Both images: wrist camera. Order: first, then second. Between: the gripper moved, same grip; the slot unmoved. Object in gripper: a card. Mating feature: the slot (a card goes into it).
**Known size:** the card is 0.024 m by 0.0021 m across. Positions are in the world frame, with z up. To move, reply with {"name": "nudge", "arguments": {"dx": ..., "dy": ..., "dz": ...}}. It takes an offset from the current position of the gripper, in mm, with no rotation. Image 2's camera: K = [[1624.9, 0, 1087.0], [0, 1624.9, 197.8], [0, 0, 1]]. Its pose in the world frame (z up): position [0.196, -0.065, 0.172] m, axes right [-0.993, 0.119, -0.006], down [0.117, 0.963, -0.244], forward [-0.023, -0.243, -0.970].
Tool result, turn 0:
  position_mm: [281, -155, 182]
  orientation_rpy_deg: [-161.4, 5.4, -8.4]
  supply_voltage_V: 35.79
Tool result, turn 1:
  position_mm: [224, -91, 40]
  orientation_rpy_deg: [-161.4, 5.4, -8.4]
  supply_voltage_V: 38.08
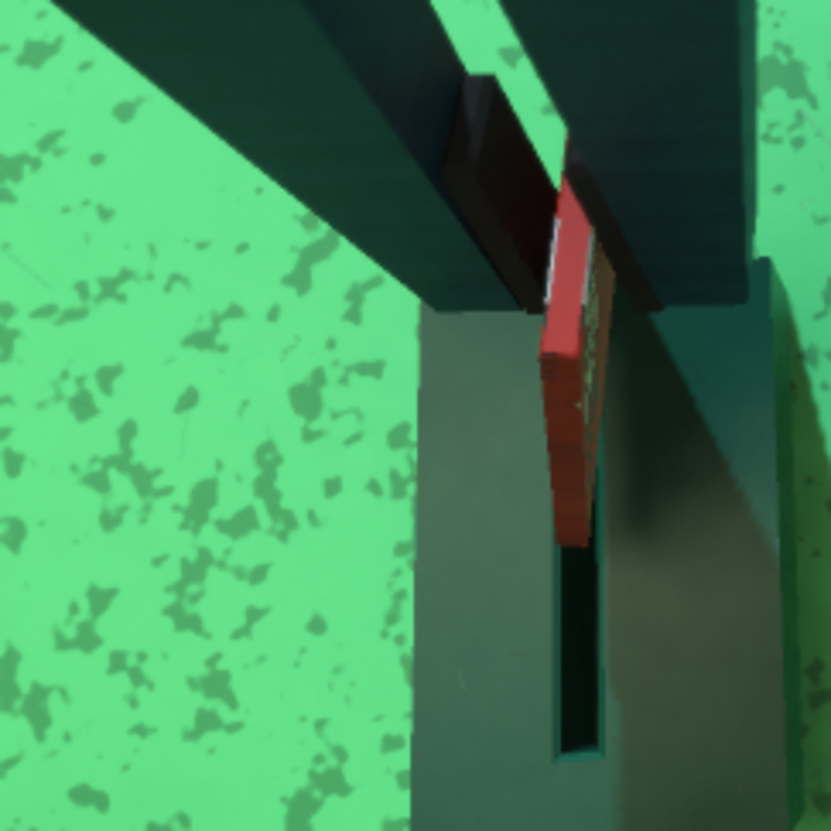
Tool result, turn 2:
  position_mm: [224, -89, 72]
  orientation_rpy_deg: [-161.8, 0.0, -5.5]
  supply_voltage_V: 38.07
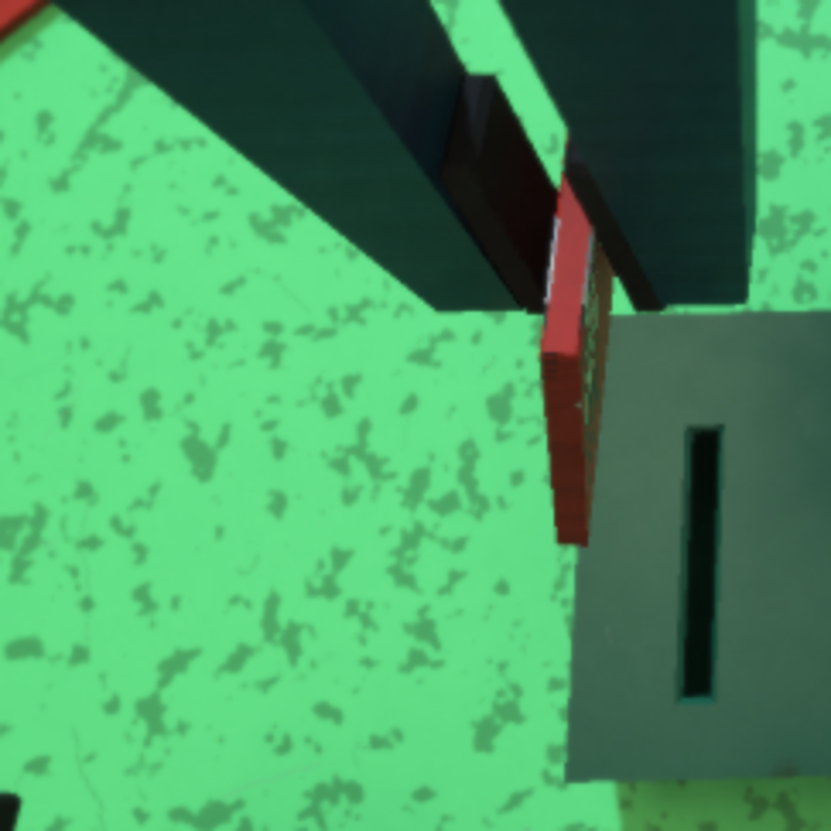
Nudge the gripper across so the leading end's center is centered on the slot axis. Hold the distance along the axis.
{"name": "nudge", "arguments": {"dx": 1, "dy": 11, "dz": 0}}
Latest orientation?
[-161.8, 0.0, -5.5]
